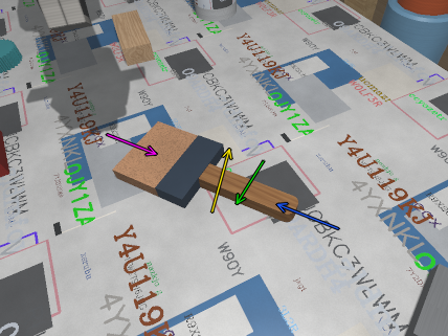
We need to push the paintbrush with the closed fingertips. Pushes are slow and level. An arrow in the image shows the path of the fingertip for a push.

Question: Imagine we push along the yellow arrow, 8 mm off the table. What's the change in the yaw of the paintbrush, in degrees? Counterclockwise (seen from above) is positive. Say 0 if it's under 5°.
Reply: 48

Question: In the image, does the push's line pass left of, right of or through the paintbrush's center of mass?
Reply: Right of it

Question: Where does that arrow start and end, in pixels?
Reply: From (212, 211) to (229, 149)
